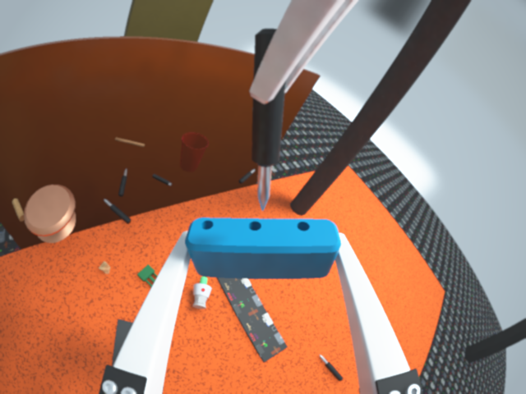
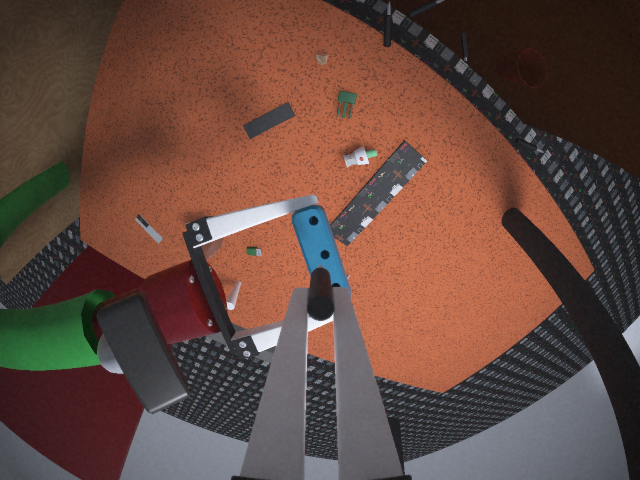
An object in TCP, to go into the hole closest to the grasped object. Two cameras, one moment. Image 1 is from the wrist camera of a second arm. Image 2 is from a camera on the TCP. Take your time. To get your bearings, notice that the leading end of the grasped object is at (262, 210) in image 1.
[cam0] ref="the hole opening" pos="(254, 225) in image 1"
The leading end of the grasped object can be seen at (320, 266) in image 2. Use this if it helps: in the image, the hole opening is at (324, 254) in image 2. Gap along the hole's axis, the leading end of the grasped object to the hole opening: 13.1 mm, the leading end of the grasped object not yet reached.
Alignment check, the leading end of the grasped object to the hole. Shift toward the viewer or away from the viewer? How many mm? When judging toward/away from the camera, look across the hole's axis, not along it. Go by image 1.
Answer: away, 3.2 mm
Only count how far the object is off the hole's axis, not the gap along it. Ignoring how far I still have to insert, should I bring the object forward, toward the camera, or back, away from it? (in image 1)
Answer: I should bring it back.
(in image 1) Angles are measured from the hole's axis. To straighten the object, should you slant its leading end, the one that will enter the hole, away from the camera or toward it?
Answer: away
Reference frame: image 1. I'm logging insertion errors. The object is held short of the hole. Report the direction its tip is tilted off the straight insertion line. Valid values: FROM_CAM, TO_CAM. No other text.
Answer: TO_CAM
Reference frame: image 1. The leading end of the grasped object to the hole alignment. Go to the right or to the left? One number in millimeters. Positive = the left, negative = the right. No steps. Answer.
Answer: 3.5
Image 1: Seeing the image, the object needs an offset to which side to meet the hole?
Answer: The left
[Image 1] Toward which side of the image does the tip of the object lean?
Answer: Left
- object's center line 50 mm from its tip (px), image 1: (269, 86)
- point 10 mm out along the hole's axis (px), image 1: (254, 210)
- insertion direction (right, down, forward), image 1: [-0.01, 0.74, 0.67]
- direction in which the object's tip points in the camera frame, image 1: [-0.04, 0.79, 0.61]
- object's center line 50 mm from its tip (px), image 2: (320, 293)
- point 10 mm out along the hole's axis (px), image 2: (323, 257)
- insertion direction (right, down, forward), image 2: [0.09, -0.18, 0.98]
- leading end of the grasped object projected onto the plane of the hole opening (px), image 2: (322, 261)
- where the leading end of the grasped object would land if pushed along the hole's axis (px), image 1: (262, 230)
